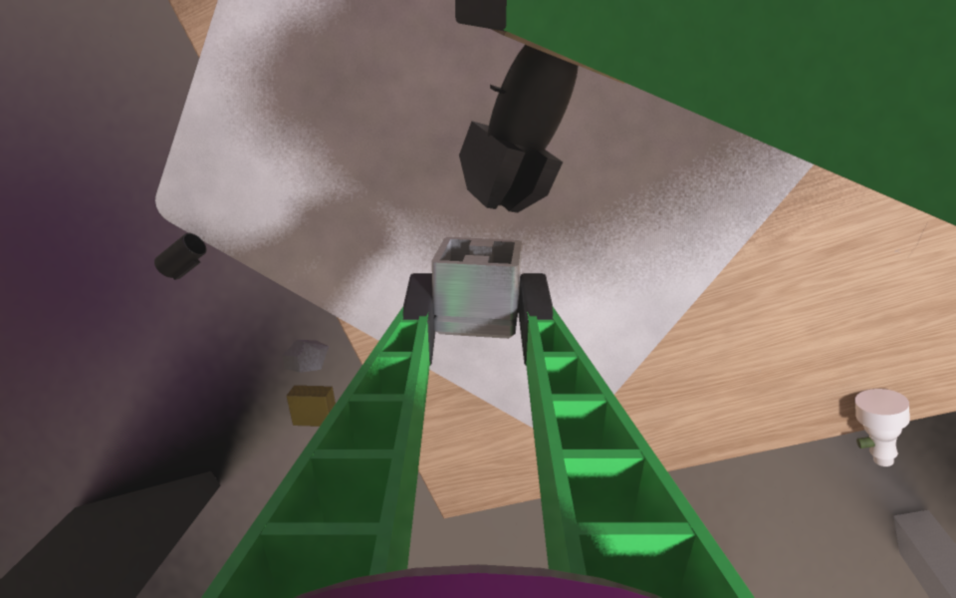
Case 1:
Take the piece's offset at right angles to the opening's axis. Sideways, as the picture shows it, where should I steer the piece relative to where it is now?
Further left
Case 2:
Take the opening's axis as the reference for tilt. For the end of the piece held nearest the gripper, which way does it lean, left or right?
right
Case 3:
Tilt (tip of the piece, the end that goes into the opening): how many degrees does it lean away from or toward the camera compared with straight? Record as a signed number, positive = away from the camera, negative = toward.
4°
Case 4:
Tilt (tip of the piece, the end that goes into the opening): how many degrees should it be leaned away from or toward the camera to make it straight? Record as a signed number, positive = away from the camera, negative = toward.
-4°
